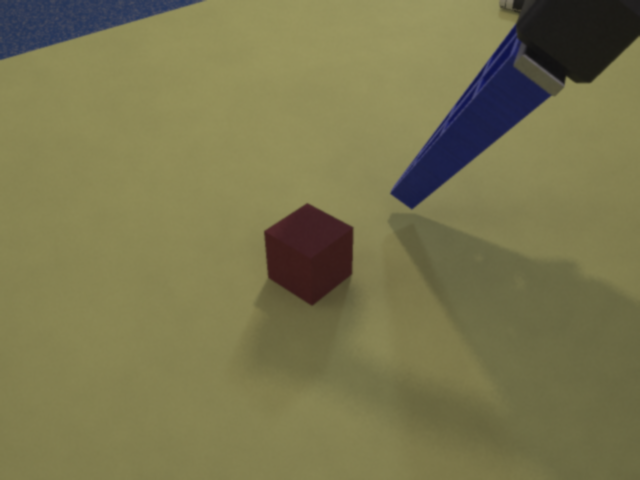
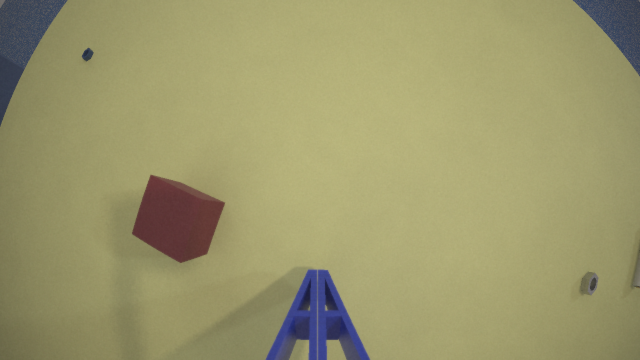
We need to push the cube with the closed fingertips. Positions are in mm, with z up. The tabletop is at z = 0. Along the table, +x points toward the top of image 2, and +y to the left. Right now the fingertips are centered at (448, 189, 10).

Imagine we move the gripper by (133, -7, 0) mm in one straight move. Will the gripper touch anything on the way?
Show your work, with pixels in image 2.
Path of the gripper's tip: (317, 281) to (330, 31)
Height above the table: 10 mm to 10 mm
Nothing is in the way.
Answer: No.
